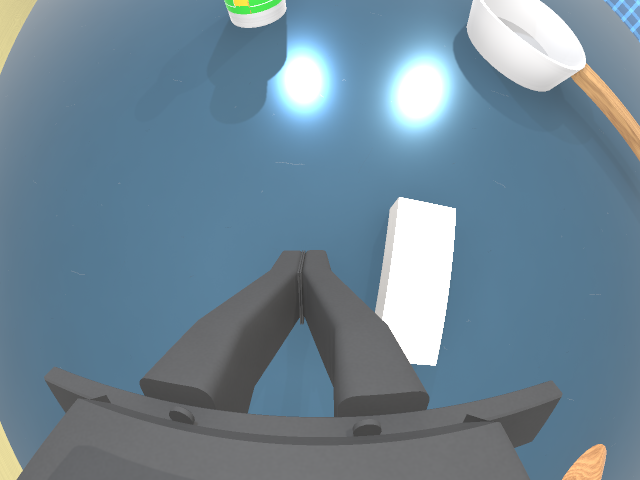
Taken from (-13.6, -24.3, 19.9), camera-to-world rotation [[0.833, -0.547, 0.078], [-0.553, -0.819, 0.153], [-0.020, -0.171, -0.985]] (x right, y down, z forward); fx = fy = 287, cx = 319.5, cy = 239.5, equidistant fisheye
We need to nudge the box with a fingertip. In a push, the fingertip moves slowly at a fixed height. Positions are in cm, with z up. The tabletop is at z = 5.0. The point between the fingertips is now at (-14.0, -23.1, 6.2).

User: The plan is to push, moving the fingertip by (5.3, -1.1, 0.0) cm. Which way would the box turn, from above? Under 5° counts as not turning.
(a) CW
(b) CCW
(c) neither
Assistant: a

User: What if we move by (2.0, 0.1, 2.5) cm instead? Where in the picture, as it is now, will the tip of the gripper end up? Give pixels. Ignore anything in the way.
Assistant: (341, 240)

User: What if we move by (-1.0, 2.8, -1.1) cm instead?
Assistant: (261, 240)

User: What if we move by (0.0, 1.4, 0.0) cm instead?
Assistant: (288, 249)
